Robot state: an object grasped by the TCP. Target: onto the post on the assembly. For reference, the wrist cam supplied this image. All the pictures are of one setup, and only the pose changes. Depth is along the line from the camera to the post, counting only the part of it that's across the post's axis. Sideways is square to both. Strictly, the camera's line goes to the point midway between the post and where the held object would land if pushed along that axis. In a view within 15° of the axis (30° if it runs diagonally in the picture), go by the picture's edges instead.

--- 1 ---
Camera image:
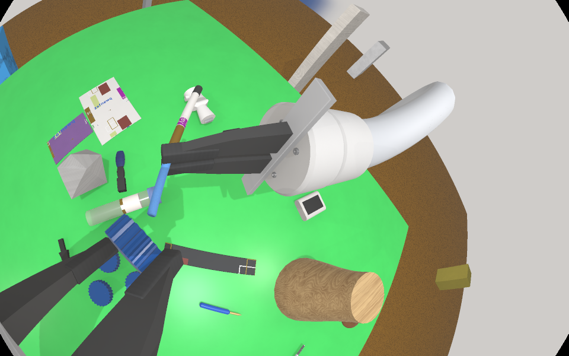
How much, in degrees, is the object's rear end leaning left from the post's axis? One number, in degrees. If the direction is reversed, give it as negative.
32.3
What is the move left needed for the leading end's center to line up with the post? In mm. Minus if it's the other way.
-0.7
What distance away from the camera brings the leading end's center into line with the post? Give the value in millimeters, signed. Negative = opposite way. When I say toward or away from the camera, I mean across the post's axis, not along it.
-3.4

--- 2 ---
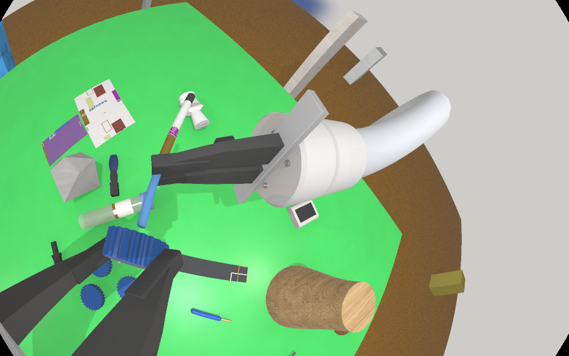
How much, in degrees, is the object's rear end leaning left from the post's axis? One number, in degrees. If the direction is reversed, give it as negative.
0.0
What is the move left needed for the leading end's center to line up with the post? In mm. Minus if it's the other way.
0.0

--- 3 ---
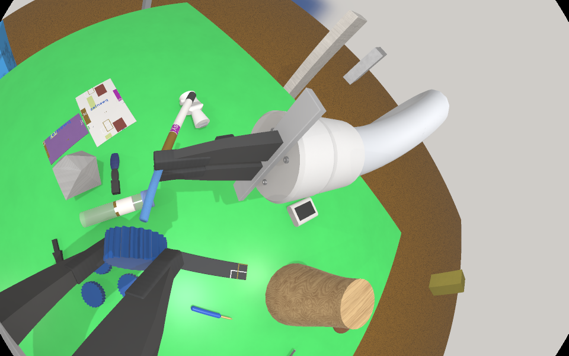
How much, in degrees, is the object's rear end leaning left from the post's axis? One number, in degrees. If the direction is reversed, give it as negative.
-10.5
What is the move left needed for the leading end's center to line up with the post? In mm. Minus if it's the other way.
-1.7
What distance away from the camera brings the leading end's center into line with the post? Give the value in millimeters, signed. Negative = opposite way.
0.4
